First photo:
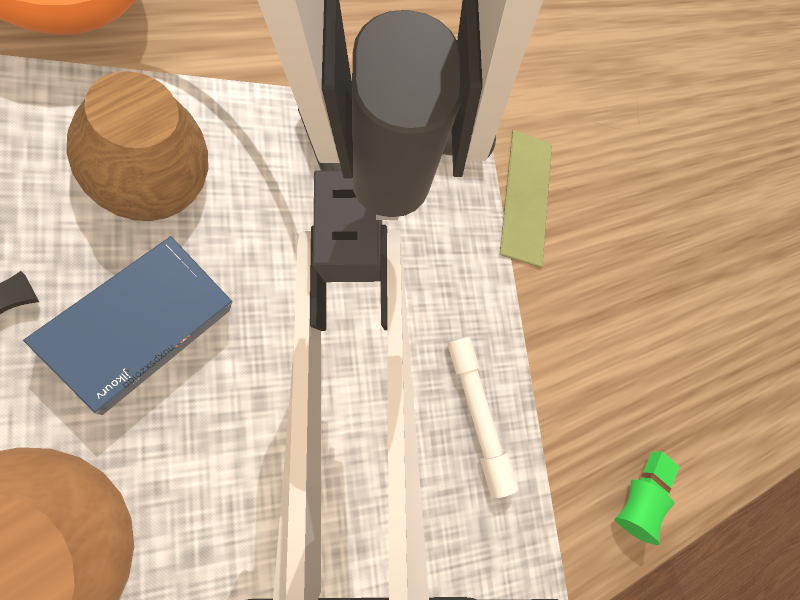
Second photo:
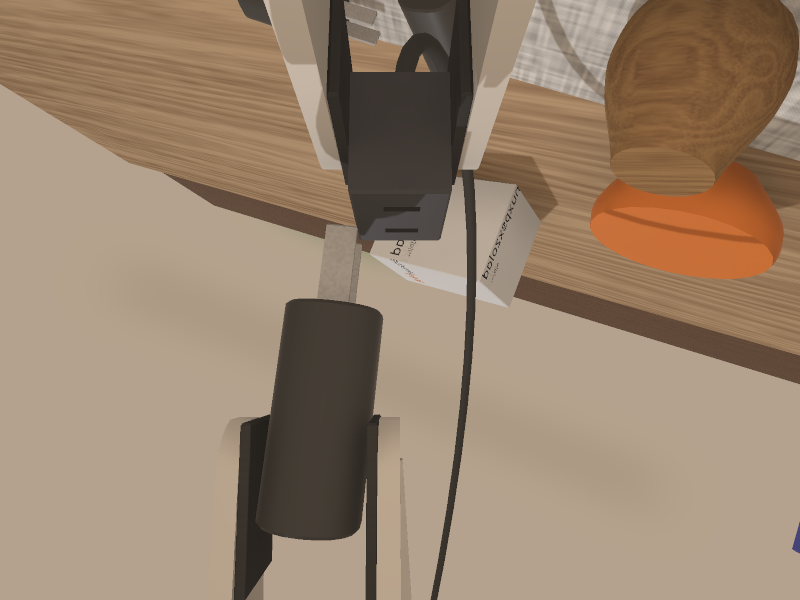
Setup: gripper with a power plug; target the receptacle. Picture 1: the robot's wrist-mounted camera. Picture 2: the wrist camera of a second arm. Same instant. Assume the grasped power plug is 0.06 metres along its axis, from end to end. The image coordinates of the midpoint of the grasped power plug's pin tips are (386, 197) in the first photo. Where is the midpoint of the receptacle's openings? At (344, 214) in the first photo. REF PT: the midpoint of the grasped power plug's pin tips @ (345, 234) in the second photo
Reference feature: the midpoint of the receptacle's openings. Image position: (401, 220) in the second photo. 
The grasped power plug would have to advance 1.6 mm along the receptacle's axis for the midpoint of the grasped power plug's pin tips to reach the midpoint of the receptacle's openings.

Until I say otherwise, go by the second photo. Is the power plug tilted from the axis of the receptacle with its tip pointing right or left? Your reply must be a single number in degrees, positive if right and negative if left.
+6
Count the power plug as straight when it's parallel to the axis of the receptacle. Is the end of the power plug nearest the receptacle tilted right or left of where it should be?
right
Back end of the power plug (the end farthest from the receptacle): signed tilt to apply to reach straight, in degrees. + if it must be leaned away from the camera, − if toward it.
-2°
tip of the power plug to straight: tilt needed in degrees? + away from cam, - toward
+2°
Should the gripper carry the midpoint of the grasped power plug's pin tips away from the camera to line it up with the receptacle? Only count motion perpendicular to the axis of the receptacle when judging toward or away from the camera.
No
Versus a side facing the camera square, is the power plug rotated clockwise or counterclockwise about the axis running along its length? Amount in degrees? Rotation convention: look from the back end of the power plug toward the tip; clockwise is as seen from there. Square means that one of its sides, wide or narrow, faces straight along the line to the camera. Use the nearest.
Counterclockwise, 8°
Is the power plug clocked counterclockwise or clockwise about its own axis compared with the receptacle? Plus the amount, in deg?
0°
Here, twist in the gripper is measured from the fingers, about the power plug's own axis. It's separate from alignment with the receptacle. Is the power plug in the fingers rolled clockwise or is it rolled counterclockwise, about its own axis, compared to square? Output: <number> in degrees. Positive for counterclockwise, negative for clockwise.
0
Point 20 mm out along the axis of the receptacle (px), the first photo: (335, 188)
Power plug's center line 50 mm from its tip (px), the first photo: (403, 98)
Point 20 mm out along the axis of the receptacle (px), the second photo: (401, 314)
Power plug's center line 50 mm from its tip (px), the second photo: (316, 472)
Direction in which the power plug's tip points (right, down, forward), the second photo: [0.10, -0.98, 0.17]
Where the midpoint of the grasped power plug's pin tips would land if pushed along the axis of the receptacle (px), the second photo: (345, 227)
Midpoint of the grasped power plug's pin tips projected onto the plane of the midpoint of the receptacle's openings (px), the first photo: (386, 199)
